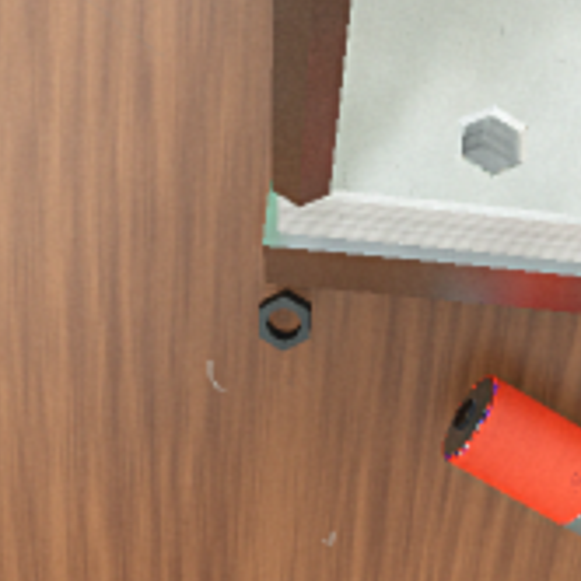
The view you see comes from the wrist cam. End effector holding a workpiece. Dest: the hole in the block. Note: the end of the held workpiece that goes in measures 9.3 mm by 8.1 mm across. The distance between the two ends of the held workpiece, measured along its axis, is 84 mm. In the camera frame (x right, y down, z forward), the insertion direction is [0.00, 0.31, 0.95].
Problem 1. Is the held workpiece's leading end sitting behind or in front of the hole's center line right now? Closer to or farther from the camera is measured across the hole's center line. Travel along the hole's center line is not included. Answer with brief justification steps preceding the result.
Tip at (301, 179), hole at (492, 140)
Gap along the axis ≈ 7.3 mm
Pushed straight in, it lands at (301, 202)
Its miss has a component of 95.3 px toward the viewer
Scale that way ≈ 6.09 px/mm
Offset = 95.3 / 6.09 = 15.6 mm
Final answer: In front

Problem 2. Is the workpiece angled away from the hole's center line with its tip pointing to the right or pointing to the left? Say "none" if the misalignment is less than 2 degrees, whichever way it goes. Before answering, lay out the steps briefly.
Tip at (301, 179)
30 mm back along its center line: (309, 54)
If it were straight, that would be at (302, 61)
The difference has a component of 5.4 px to the right
At about 8.79 px/mm, that's 5.4 / 8.79 = 0.6 mm
Its back end leans asin(0.6 / 30) = 1° that way, so its tip points to the left
Final answer: none

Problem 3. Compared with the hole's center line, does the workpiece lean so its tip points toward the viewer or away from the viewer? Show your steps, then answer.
If it were straight, the workpiece would be seen about 27° from end-on
It's seen about 28° from end-on
Its back end leans 28 - 27 = 1° away from the viewer, so its tip points toward the viewer
Final answer: Toward
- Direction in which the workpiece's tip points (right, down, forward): [-0.03, 0.34, 0.94]
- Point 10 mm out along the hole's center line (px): (503, 106)
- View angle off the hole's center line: 30 degrees
